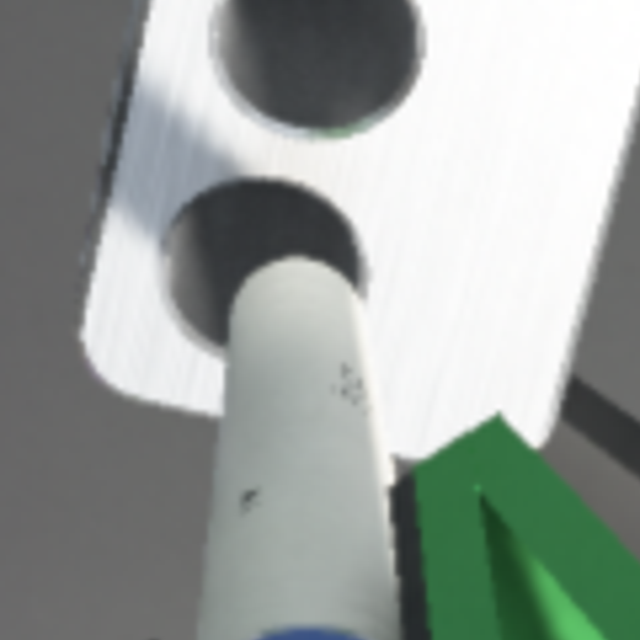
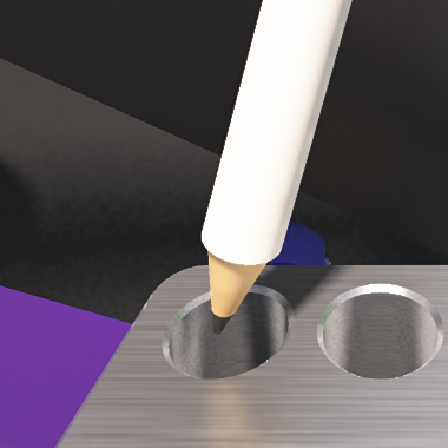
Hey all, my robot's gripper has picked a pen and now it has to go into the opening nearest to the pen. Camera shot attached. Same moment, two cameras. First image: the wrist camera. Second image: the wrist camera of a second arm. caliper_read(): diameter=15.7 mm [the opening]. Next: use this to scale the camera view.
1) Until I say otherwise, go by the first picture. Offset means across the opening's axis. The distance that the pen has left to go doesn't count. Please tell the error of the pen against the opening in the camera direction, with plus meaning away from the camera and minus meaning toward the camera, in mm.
+1.3 mm

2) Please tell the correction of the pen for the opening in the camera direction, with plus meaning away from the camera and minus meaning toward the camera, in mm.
-1.3 mm

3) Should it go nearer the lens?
Yes

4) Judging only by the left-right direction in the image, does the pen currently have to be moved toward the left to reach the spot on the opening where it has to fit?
Yes

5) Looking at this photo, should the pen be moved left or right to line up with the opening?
It should be moved left.

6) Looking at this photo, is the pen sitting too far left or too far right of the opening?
It's sitting too far right.

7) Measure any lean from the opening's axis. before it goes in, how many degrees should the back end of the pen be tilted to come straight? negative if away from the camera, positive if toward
-16°

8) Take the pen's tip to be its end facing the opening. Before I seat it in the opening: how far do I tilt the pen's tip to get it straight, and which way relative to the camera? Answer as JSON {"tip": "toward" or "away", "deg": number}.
{"tip": "toward", "deg": 16}
